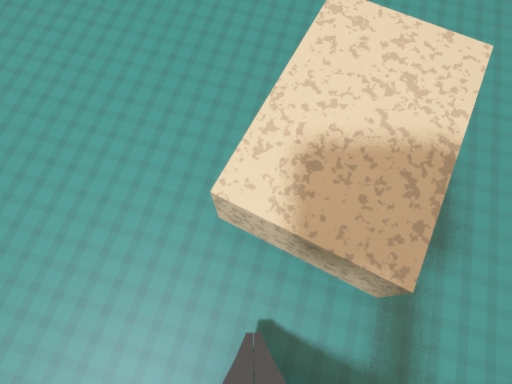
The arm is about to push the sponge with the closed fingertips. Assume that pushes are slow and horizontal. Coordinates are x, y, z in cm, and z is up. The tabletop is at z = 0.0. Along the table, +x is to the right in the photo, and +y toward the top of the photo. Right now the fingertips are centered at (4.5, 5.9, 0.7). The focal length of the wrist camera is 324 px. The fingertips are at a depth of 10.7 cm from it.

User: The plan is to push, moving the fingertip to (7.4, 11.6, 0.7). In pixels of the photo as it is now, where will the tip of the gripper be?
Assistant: (327, 185)

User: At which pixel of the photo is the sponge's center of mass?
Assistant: (353, 133)

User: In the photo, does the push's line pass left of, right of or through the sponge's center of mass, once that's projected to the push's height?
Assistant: Through it

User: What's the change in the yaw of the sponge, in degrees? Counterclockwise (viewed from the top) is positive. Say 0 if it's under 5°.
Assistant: 0
